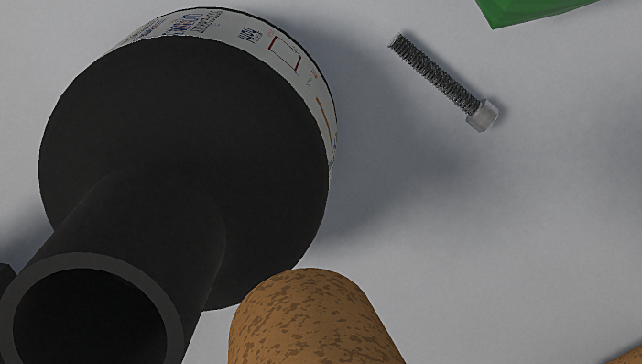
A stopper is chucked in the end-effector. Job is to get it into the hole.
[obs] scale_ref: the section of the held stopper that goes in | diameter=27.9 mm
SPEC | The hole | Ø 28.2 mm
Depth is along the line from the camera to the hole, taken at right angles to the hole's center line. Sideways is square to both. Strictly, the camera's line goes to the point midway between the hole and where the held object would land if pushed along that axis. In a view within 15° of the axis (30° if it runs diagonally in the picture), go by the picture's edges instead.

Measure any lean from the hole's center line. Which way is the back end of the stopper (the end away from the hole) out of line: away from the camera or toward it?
Toward it
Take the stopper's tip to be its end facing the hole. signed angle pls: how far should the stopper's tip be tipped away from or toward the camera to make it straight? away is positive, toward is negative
-5°
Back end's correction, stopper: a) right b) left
b
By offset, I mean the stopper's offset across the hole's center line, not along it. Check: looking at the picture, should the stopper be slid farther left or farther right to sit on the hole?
Farther left
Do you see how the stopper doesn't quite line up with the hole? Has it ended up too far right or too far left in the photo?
It's ended up too far right.
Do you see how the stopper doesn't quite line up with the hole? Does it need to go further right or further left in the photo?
It needs to go further left.
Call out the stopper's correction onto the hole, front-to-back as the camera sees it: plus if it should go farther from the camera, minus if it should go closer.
+23 mm
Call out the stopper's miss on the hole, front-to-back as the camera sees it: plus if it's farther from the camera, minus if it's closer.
-23 mm
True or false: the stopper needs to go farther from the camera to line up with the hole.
True
